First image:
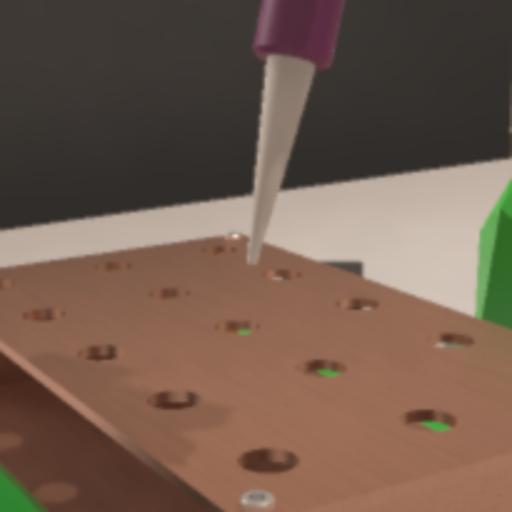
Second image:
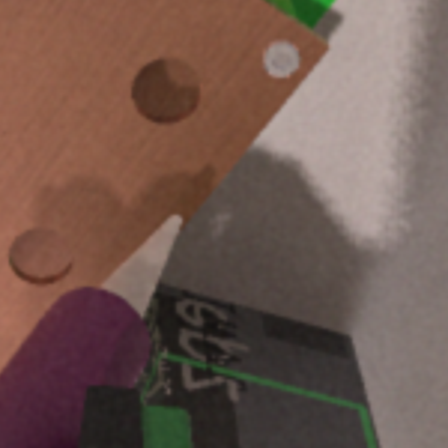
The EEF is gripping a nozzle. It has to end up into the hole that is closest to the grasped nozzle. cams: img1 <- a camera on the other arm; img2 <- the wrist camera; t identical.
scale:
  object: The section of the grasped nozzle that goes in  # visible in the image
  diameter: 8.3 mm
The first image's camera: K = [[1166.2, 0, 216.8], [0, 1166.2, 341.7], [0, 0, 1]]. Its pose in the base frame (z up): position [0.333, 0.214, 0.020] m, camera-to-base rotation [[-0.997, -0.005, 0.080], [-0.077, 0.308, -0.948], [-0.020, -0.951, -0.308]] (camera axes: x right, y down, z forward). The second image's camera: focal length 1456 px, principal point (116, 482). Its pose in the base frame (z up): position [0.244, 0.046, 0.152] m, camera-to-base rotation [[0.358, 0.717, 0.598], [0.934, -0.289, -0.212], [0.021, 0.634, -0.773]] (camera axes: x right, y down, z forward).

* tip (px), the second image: (176, 220)
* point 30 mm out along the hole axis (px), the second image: (176, 181)
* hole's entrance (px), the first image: (268, 460)

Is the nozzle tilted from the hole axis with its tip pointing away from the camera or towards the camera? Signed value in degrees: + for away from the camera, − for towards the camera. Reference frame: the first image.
-16

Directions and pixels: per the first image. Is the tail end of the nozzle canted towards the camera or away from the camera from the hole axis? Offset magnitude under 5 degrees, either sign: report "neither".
away

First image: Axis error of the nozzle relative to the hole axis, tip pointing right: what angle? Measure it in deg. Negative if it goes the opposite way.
-12

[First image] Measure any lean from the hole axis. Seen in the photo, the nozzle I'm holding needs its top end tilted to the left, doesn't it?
Yes
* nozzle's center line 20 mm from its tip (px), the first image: (274, 148)

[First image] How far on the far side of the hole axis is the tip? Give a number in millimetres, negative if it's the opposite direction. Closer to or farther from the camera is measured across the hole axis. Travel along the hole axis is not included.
1

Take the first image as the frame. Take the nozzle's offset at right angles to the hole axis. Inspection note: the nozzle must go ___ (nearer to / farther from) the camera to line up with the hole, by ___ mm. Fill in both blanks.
Nearer to, 1 mm
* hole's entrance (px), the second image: (166, 91)
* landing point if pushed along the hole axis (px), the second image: (164, 108)
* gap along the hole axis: 36 mm
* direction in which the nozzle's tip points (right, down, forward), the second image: [0.30, -0.54, 0.78]
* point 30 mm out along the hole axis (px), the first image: (267, 299)
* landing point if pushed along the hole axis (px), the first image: (254, 457)
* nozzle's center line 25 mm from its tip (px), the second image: (123, 298)
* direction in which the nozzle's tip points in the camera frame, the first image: [-0.19, 0.98, 0.05]

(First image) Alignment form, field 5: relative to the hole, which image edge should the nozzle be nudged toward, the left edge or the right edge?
Right edge

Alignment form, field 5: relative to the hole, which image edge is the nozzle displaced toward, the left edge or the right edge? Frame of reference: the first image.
Left edge
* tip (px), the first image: (251, 263)

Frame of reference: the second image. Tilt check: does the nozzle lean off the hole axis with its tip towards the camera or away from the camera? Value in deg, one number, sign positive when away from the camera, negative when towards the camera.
7
